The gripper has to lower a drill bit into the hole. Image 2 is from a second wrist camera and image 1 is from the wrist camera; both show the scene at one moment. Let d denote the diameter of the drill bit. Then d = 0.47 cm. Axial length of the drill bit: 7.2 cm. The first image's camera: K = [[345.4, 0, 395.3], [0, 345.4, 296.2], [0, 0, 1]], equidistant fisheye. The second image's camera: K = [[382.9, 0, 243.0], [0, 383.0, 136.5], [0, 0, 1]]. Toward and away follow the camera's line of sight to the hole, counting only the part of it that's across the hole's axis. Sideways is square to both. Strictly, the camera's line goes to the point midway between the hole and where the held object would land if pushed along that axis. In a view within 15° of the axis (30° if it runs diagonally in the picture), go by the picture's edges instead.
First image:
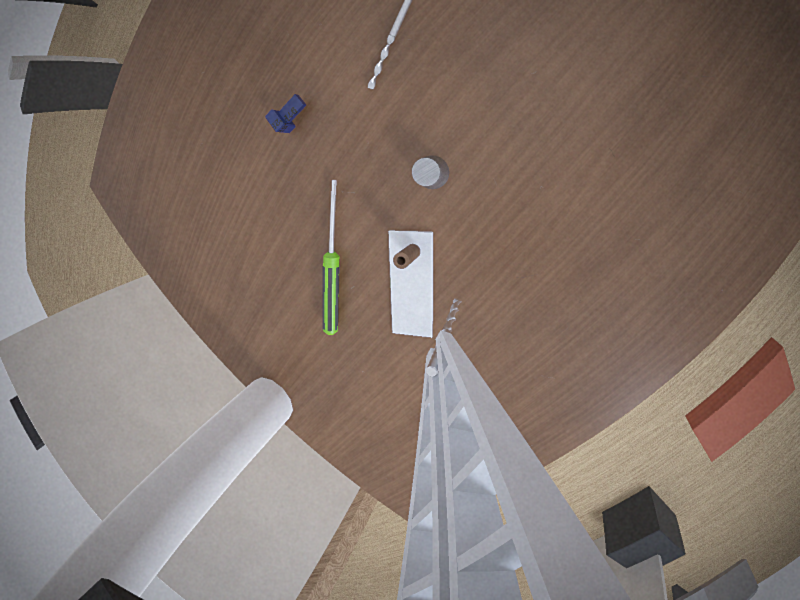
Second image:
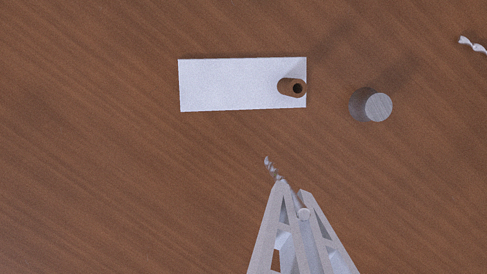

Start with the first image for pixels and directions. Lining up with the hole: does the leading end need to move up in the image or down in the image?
up
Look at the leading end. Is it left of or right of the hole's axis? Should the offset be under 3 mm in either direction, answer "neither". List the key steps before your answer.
Leading end at [457, 300], hole at [401, 260]
Gap along the axis ≈ 8.7 mm
Pushed straight in, it lands at [460, 295]
Its miss has a component of 60.5 px right
Scale that way ≈ 1.68 px/mm
Offset = 60.5 / 1.68 = 36.0 mm
Answer: right
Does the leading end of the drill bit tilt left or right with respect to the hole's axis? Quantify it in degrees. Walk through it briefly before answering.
Leading end at [457, 300]
50 mm back along its center line: [442, 344]
If it were straight, that would be at [440, 340]
The difference has a component of 2.4 px right
At about 2.31 px/mm, that's 2.4 / 2.31 = 1.0 mm
Its back end leans asin(1.0 / 50) = 1° that way, so its leading end points left
Answer: 1° left
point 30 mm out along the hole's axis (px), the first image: [383, 274]
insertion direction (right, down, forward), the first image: [0.31, -0.33, 0.89]
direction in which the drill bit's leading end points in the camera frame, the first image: [0.29, -0.36, 0.88]
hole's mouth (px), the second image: [297, 88]
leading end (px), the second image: [266, 160]
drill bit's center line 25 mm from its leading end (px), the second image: [276, 174]
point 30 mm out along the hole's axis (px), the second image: [316, 91]
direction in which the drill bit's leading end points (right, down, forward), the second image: [-0.11, -0.19, 0.98]
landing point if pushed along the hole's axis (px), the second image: [263, 156]
